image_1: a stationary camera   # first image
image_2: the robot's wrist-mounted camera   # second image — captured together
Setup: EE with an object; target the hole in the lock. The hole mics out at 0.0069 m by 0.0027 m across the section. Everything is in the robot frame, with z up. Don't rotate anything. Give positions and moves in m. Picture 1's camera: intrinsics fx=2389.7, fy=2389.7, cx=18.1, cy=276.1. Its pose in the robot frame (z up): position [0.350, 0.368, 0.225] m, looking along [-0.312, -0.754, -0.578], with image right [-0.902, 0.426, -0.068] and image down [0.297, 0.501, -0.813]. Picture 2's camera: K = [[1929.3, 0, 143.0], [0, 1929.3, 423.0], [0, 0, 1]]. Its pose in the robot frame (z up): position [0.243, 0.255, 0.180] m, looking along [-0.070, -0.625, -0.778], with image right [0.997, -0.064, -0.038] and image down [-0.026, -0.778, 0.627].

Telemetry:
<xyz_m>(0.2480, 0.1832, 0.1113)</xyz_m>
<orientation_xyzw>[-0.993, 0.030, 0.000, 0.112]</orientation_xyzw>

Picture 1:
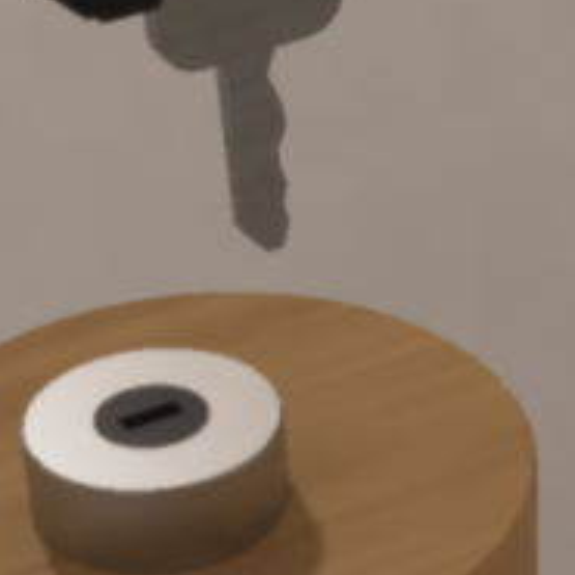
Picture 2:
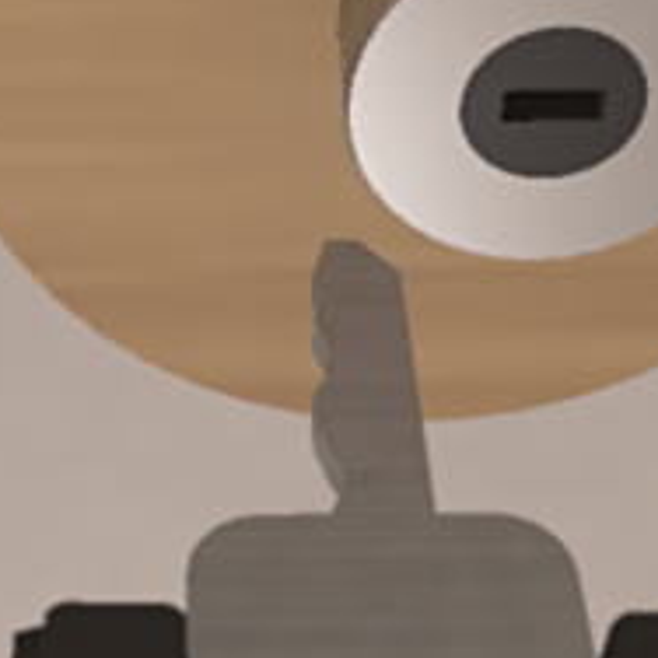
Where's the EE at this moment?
(0.2480, 0.1832, 0.1113)
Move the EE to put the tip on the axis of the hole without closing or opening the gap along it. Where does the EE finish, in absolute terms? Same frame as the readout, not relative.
(0.2630, 0.1816, 0.1112)
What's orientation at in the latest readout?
[-0.993, 0.030, 0.000, 0.112]
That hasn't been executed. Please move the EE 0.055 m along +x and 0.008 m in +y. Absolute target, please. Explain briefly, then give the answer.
Now at (0.2480, 0.1832, 0.1113)
Move by (0.0550, 0.0080, 0.0000)
x: 0.2480 + 0.0550 = 0.3030
y: 0.1832 + 0.0080 = 0.1912
z: 0.1113 + 0.0000 = 0.1113
Answer: (0.3030, 0.1912, 0.1113)
